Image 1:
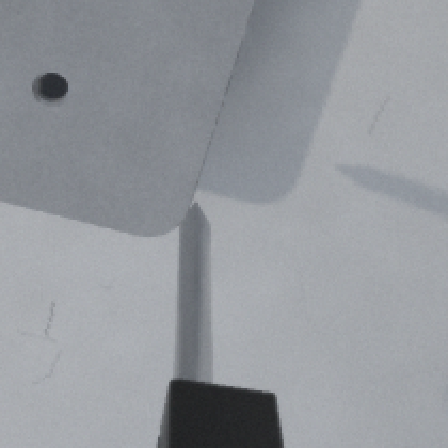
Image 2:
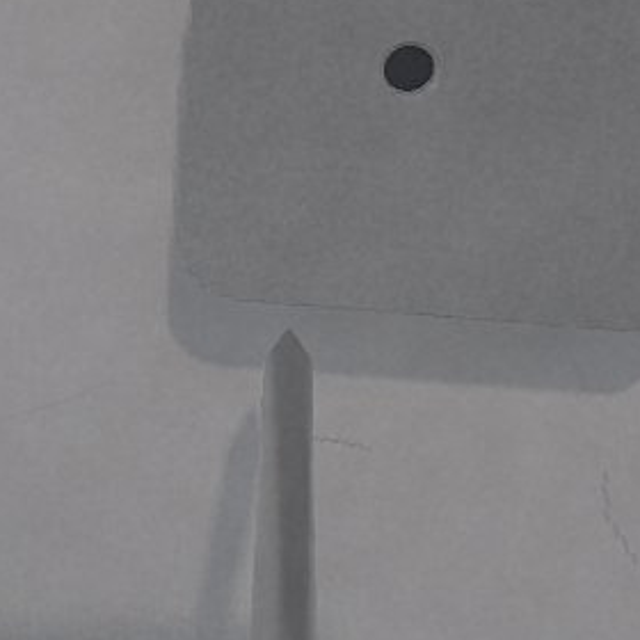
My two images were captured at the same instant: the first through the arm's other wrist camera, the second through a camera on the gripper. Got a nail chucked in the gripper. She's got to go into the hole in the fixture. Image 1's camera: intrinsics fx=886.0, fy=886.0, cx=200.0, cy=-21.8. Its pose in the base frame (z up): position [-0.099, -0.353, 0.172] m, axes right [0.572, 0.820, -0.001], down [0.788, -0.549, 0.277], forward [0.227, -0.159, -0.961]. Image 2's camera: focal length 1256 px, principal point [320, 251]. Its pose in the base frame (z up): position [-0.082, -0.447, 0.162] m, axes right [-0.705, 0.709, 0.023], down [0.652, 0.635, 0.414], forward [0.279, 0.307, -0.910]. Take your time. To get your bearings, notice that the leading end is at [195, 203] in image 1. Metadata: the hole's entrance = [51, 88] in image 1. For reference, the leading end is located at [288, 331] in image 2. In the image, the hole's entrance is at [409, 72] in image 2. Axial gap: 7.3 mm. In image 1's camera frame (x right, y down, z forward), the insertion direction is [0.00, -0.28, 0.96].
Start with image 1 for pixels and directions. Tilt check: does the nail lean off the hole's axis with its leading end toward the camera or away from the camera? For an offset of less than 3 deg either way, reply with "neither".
neither
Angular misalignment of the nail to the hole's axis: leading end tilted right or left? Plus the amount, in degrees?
0 deg
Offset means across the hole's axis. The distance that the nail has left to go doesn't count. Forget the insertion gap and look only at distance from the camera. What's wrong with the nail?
Too far from the camera.
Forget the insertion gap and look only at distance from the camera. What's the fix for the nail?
Move it toward the camera.
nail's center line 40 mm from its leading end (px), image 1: [193, 364]
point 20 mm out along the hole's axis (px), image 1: [30, 140]
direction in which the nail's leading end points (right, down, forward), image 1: [0.00, -0.29, 0.96]
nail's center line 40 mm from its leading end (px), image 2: [284, 553]
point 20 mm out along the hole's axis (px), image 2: [428, 131]
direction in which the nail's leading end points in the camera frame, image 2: [-0.01, -0.41, 0.91]
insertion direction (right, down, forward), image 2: [-0.02, -0.41, 0.91]
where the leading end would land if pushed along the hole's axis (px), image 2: [288, 302]
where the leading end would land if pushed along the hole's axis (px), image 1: [195, 182]
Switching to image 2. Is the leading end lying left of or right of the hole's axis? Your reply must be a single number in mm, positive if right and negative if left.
-16.8
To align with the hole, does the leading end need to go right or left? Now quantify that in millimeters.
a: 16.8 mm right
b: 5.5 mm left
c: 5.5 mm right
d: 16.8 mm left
a
